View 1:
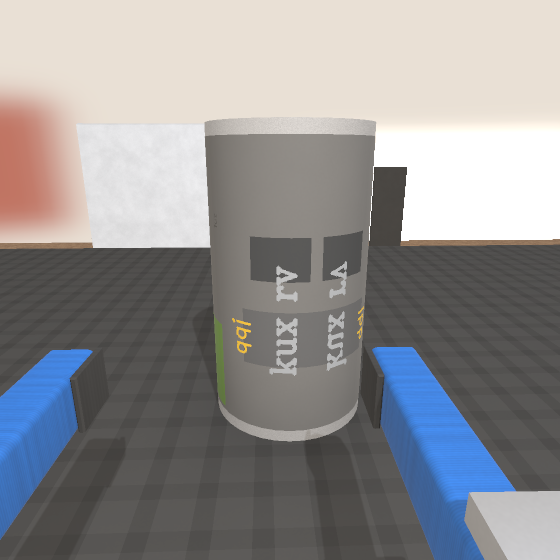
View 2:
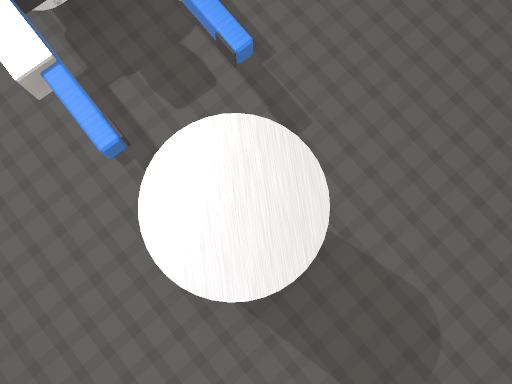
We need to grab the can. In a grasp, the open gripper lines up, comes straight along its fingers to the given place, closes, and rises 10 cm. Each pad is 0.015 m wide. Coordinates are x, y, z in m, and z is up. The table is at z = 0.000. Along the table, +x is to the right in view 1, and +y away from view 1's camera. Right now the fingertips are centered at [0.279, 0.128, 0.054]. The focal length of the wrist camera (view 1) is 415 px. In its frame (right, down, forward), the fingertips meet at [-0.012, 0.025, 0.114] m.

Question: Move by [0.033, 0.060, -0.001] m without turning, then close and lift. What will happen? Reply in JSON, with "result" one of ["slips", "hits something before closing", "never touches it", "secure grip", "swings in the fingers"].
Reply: {"result": "hits something before closing"}

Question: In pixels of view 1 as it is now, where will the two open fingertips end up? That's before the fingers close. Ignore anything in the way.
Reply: [245, 299] and [414, 298]
